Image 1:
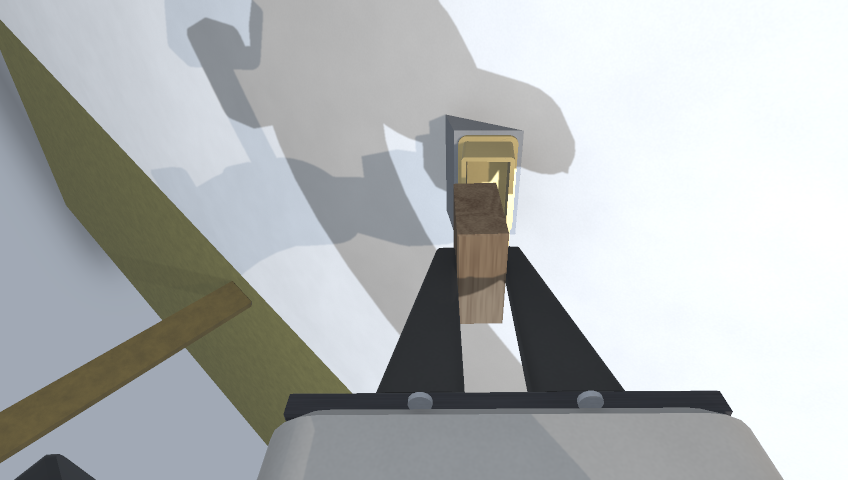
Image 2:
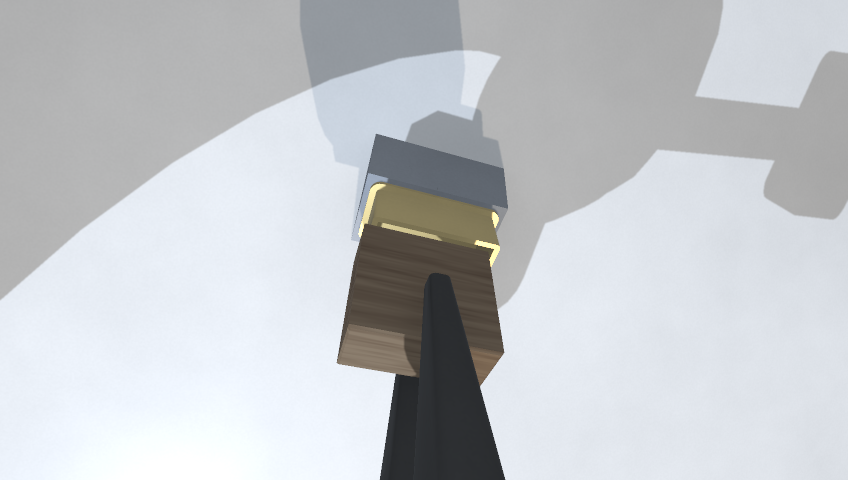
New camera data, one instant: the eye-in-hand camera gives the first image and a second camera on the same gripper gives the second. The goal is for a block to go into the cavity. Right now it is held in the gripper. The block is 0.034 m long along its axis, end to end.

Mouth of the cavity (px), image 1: [486, 205]
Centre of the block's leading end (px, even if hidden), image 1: [473, 225]
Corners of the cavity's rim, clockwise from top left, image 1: [466, 161], [510, 161], [504, 245], [465, 244]
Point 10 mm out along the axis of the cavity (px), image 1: [486, 219]
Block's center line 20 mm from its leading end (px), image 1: [477, 256]
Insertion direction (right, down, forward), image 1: [0.11, -0.55, 0.83]
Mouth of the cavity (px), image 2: [429, 256]
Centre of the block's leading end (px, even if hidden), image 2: [420, 255]
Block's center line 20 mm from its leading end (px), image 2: [419, 310]
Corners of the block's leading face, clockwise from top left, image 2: [366, 223], [485, 251], [468, 283], [356, 259]
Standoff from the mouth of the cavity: 7.0 mm
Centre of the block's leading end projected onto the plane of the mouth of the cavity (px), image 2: [419, 241]
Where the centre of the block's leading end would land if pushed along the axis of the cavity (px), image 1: [474, 215]

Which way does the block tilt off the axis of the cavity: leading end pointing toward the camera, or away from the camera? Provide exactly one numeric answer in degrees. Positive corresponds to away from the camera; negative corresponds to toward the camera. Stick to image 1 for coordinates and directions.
0

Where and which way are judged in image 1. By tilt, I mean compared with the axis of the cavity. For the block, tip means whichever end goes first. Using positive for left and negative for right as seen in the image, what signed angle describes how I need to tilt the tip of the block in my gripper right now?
-5°

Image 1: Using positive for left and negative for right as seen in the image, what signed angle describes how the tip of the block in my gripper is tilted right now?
5°

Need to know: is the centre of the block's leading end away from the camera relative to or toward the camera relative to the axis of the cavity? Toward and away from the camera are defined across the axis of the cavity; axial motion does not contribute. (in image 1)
Away

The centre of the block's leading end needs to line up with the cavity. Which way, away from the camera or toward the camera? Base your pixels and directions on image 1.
Toward

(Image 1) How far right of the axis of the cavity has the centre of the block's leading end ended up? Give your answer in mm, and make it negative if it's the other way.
-4.6

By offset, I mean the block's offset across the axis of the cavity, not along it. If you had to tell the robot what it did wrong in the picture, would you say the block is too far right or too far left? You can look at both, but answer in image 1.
I'd say it's too far left.
